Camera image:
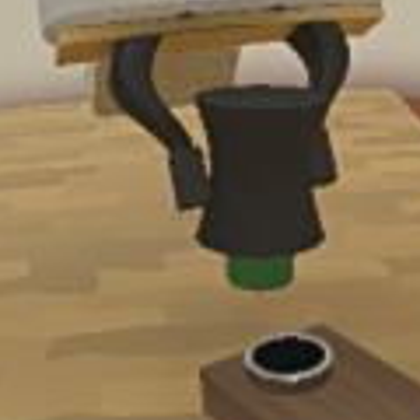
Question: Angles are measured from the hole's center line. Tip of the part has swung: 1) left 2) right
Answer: 1
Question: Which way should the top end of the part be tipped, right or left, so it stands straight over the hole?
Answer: It should be tipped left.
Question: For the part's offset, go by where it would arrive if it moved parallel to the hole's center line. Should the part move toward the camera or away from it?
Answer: toward
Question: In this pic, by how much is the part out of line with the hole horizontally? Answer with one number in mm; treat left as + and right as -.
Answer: +9 mm
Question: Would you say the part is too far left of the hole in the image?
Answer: Yes
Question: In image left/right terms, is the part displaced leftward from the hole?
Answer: Yes
